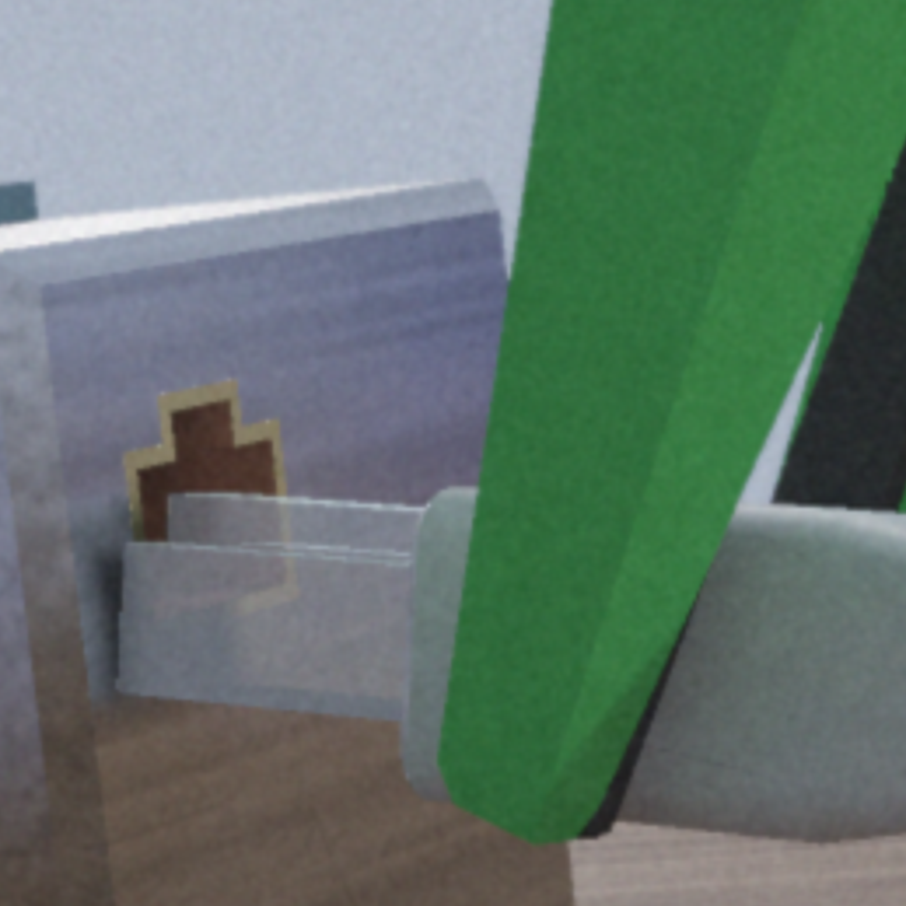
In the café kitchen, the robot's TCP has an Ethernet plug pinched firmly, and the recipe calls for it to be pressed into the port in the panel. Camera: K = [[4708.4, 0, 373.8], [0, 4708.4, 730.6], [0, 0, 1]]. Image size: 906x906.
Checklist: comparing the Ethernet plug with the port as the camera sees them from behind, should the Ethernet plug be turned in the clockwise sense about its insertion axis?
No
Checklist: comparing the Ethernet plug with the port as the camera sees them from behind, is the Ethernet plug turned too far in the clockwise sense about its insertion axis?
Yes
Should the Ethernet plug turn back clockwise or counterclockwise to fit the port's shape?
counterclockwise
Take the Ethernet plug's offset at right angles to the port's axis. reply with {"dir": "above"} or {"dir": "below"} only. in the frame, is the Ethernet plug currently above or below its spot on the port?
{"dir": "below"}
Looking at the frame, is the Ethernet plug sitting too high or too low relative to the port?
Too low
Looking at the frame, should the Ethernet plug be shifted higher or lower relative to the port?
Higher
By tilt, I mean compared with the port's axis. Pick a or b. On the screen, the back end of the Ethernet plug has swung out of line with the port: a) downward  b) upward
a
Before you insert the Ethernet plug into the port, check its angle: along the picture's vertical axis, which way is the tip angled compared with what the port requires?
Up
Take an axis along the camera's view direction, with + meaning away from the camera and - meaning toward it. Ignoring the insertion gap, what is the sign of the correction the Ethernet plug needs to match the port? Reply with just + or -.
+
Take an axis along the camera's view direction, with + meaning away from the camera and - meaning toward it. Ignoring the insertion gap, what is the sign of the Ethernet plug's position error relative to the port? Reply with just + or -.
-
